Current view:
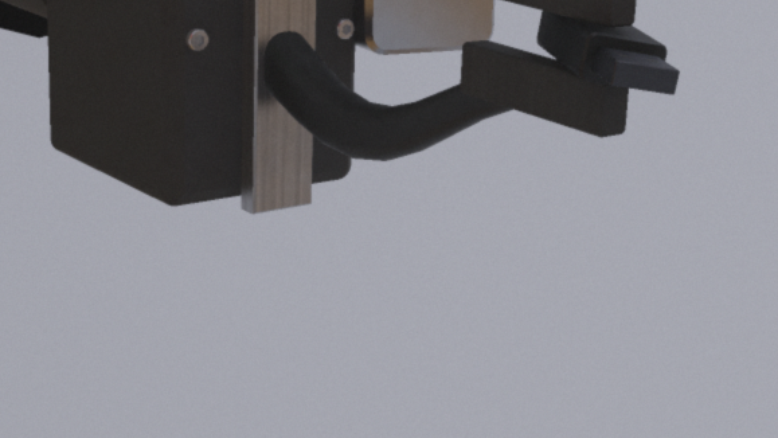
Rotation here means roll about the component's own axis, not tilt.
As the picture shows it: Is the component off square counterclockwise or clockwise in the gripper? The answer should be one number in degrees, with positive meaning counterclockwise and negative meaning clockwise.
-8
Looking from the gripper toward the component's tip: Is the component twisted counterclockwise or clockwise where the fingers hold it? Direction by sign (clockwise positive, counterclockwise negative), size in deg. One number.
-8
